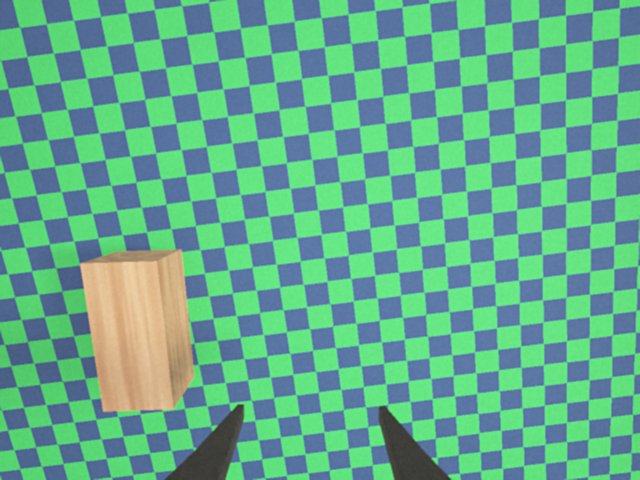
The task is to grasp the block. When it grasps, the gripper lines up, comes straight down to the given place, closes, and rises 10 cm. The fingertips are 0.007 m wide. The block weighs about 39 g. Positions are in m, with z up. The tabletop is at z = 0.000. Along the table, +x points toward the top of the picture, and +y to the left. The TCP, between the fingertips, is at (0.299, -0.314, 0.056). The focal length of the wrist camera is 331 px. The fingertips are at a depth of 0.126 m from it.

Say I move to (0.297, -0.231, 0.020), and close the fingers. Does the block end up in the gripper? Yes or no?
Yes
